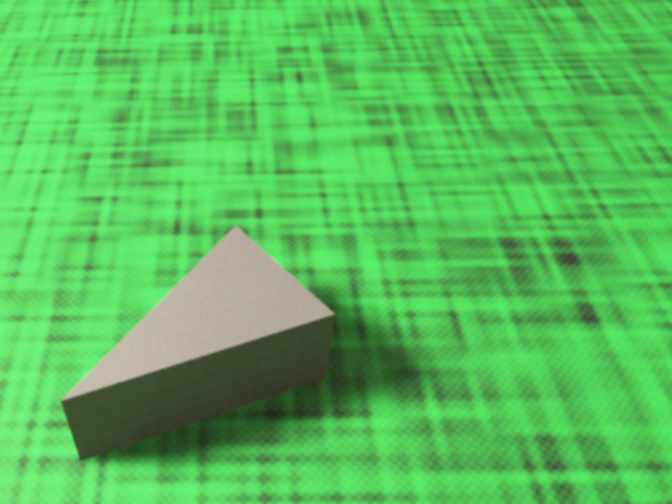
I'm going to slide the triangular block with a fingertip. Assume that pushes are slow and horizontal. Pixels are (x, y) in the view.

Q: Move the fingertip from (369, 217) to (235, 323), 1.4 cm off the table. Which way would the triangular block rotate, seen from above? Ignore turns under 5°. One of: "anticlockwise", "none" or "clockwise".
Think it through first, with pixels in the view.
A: In the view, it goes mostly left.
The center of mass is at (217, 340). Projected to the push's height, it's at (216, 334).
The push's line passes through the center of mass.
Pushing left, through the center of mass, slides it with almost no turn.
Answer: none
